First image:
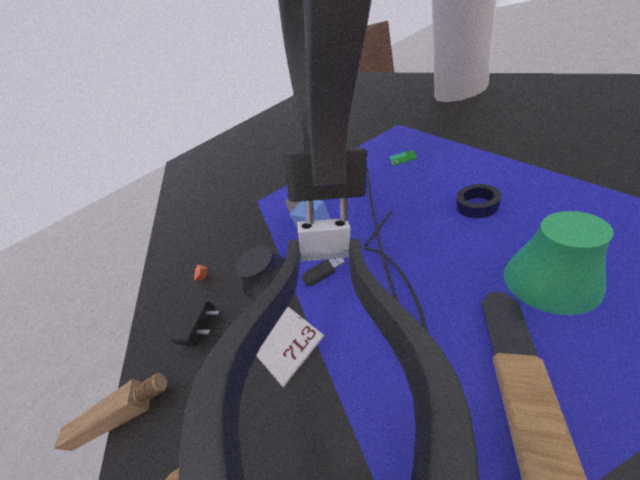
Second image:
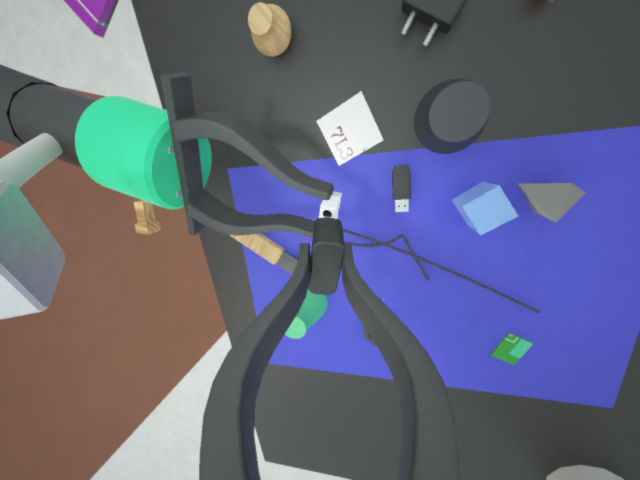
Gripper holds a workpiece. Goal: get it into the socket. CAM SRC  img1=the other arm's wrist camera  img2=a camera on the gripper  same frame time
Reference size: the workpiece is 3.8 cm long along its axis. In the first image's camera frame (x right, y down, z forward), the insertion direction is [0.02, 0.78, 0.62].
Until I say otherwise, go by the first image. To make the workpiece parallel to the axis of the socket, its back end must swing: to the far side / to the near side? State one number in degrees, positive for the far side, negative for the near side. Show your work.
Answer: Tip at (327, 221)
10 mm back along its center line: (326, 204)
If it were straight, that would be at (327, 206)
The difference has a component of 2.2 px to the far side
At about 0.95 px/mm, that's 2.2 / 0.95 = 2.3 mm
Its back end leans asin(2.3 / 10) = 13° that way, so its tip points to the near side
So: -13
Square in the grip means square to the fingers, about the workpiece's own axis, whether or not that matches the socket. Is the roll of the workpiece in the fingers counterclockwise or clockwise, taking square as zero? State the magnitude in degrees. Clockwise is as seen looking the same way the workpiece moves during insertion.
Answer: Clockwise, 7°
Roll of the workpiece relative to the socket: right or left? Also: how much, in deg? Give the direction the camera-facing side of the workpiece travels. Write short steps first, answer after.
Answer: Across its tip, its midline runs from (307, 223) to (347, 220)
Matched to the socket, that would run from (307, 223) to (347, 220)
So it's rolled about 0°
So: 0°
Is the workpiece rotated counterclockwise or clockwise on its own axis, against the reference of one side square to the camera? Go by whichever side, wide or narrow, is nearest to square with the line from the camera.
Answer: Counterclockwise
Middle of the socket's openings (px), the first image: (323, 224)
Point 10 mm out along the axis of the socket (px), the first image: (323, 209)
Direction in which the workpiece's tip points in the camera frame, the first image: [0.05, 0.90, 0.42]
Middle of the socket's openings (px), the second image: (325, 225)
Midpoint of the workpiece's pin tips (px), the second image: (325, 230)
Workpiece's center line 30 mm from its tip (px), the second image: (325, 261)
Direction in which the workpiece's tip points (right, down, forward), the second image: [0.01, -0.63, 0.78]
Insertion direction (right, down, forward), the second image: [0.24, -0.60, 0.77]
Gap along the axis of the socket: 1.4 mm
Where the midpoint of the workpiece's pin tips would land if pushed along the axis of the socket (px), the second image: (325, 228)
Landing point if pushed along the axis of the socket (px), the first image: (327, 223)
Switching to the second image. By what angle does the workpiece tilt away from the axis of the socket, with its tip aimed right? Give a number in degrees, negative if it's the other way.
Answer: -13
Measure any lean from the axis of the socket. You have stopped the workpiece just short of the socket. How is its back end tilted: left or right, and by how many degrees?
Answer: Right, 13°
